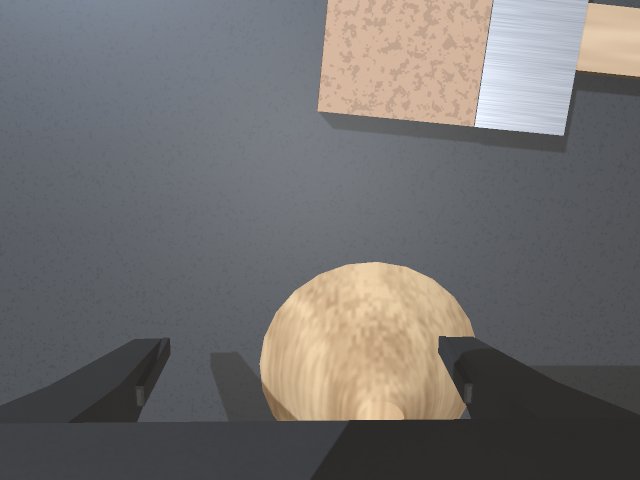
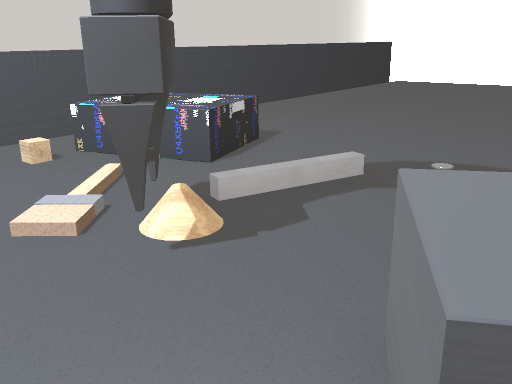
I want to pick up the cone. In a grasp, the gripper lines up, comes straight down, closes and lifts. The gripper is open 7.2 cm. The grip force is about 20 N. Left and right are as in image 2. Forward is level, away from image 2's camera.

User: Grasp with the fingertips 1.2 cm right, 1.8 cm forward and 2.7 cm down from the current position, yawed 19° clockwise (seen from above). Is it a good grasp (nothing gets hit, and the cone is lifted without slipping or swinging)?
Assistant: No

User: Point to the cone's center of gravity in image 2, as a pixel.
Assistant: [181, 212]
